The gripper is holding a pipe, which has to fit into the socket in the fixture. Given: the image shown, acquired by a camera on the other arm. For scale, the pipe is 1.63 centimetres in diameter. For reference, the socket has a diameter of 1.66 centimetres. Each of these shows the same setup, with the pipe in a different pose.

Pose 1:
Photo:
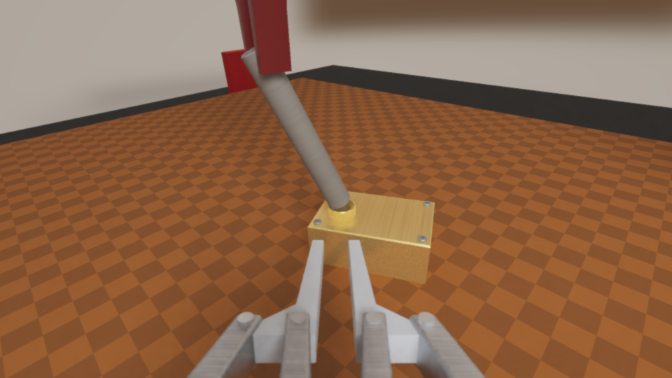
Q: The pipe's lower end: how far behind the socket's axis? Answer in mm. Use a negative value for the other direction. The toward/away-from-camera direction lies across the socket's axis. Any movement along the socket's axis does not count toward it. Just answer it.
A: -1

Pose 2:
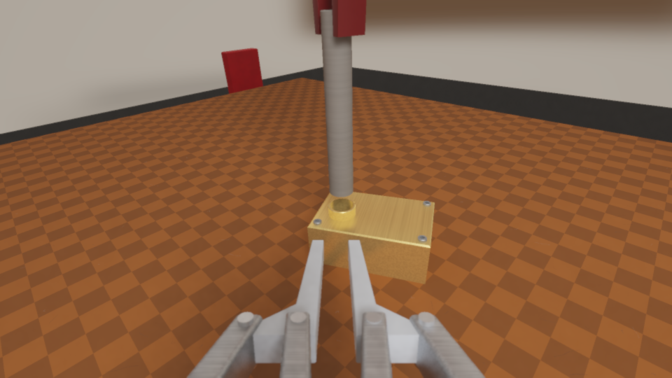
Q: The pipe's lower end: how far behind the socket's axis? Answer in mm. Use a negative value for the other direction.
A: 0
